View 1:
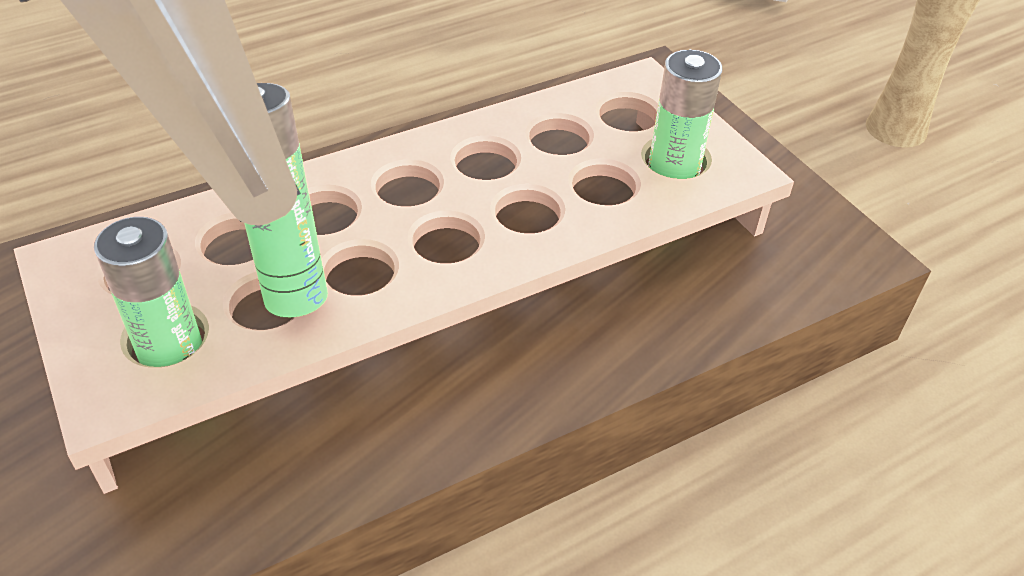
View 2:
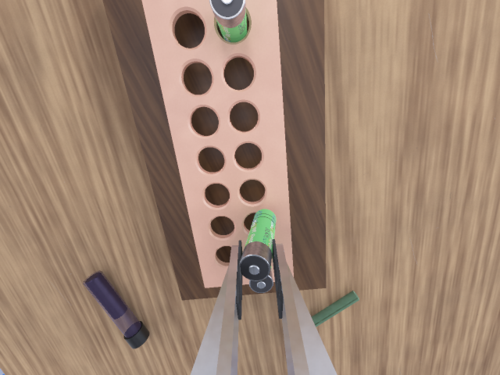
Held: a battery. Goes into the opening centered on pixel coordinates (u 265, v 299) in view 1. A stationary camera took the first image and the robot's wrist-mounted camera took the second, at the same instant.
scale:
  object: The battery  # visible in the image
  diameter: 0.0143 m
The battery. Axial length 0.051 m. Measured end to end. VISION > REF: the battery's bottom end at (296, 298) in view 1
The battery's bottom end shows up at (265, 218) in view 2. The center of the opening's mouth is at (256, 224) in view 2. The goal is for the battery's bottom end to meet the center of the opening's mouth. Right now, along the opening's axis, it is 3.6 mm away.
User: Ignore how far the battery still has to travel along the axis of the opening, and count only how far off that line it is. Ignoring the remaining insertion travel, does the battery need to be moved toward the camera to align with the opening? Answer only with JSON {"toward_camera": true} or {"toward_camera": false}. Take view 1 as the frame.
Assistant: {"toward_camera": false}

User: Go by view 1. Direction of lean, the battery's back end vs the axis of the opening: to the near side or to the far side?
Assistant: far side

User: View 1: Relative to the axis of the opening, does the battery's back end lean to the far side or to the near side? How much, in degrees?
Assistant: far side, 9°
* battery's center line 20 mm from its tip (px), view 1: (280, 225)
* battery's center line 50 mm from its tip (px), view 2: (254, 268)
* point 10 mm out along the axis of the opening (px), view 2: (256, 232)
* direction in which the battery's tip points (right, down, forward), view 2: [0.16, -0.32, 0.93]
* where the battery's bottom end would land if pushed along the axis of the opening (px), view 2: (264, 216)
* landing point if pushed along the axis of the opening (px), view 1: (298, 309)
